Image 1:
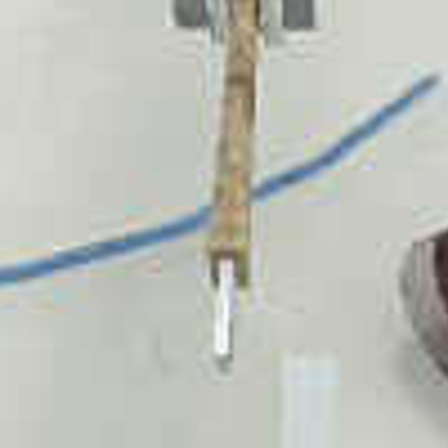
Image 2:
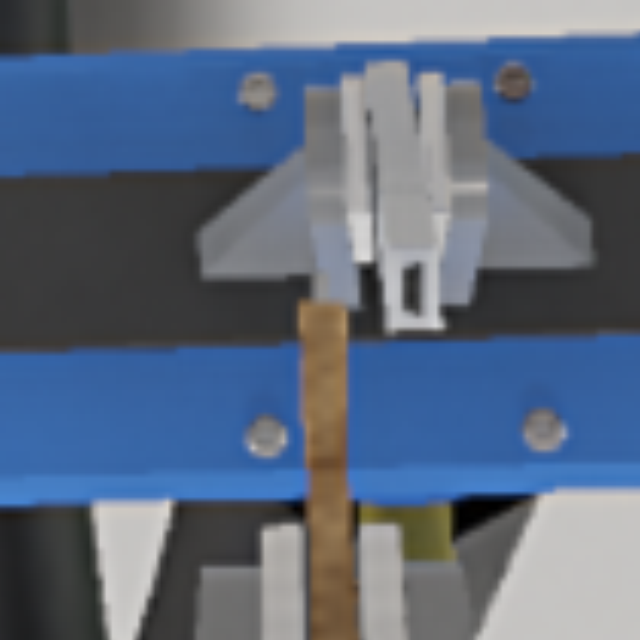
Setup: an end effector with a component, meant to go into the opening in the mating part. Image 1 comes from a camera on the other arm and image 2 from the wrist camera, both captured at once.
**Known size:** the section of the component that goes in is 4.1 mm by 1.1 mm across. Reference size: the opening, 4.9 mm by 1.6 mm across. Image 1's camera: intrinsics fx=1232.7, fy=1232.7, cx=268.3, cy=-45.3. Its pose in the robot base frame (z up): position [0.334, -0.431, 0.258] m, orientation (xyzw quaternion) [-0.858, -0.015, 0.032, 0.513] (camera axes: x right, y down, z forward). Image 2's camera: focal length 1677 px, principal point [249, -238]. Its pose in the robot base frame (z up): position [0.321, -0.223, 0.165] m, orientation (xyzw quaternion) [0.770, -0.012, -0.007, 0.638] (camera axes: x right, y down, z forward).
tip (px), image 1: [222, 364]
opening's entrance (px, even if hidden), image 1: [309, 371]
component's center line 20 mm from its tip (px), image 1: [236, 152]
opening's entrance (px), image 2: [413, 289]
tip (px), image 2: [321, 293]
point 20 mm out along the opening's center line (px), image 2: [435, 442]
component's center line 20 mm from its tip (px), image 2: [326, 447]
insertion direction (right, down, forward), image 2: [0.02, -0.19, 0.98]
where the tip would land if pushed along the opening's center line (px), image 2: [321, 290]
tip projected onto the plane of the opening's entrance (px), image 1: [222, 370]
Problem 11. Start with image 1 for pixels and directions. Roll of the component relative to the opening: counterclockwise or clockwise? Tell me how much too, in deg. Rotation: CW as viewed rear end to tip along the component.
Unclear from this view: somewhere between 16 degrees clockwise and 13 degrees counterclockwise. A closer look or another angle would help.
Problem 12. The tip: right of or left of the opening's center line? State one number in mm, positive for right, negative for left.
-7.1
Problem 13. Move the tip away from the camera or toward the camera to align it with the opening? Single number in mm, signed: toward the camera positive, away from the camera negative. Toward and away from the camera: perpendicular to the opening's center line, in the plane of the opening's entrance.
0.5
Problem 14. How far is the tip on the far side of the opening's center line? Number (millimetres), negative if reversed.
0.5
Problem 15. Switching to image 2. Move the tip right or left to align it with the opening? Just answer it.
right
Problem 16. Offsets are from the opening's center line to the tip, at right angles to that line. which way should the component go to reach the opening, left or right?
right
